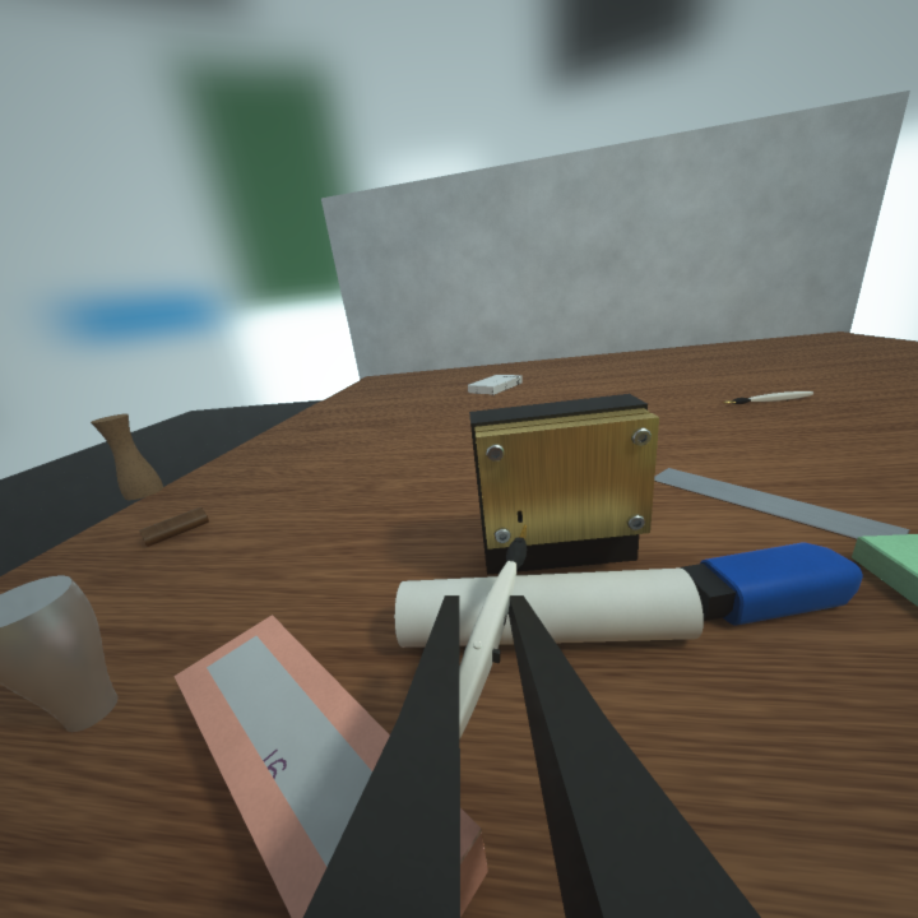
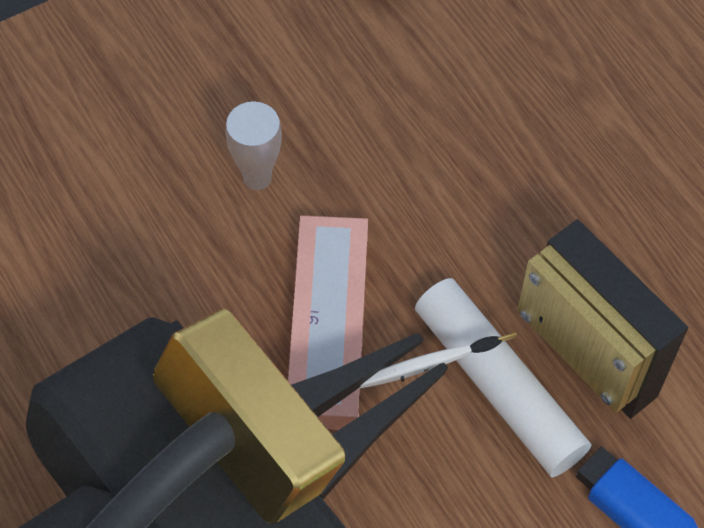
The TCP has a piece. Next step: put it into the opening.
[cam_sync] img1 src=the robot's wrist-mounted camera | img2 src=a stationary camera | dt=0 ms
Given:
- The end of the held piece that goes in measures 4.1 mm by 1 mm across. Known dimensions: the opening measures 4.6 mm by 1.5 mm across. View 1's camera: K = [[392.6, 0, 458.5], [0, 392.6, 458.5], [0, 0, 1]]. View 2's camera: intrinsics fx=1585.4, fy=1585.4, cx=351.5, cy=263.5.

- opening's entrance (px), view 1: [520, 516]
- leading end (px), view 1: [525, 530]
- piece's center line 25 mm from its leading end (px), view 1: [506, 581]
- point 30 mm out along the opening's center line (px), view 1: [536, 574]
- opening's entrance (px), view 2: [540, 319]
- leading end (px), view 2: [515, 335]
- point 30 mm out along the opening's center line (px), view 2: [483, 363]
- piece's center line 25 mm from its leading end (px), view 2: [455, 353]
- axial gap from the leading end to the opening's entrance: 13.6 mm
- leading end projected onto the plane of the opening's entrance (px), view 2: [541, 315]
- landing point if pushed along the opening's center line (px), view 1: [518, 508]

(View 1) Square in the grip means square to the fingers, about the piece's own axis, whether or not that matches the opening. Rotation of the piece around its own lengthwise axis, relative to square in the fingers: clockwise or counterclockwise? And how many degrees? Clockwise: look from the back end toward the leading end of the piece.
Unclear from this view: probably between 11° clockwise and 18° counterclockwise. A closer look or another angle would help.

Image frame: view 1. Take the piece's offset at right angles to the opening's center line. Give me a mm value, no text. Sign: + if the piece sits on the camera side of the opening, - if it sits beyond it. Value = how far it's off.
3.4

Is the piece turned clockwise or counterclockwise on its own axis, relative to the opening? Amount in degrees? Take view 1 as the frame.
Can't tell exactly from this view: probably between 14° clockwise and 16° counterclockwise. A closer look or another angle would help.

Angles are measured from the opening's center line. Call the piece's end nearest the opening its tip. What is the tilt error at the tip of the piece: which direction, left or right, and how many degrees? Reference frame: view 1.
Right, 18°

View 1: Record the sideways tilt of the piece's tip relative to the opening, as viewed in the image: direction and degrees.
Right, 18°

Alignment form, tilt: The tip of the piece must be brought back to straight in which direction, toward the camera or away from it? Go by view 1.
The tip must be brought back 6° toward the camera.

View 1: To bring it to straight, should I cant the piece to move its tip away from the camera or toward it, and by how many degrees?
Tip toward the camera, 6°

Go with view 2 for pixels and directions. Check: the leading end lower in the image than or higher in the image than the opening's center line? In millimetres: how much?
1.1 mm higher
